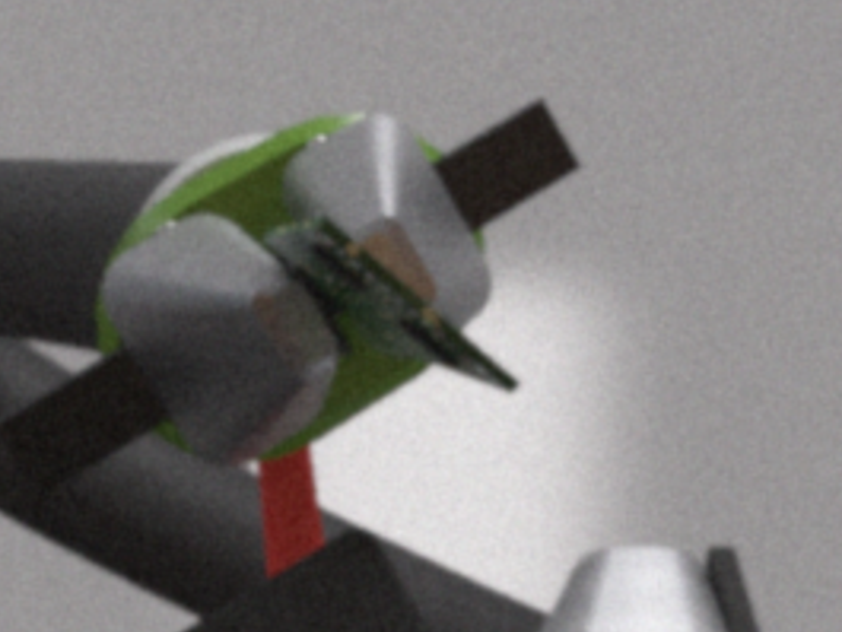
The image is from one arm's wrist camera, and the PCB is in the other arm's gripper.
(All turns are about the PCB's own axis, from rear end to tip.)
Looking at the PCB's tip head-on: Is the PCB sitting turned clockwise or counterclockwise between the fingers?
Counterclockwise
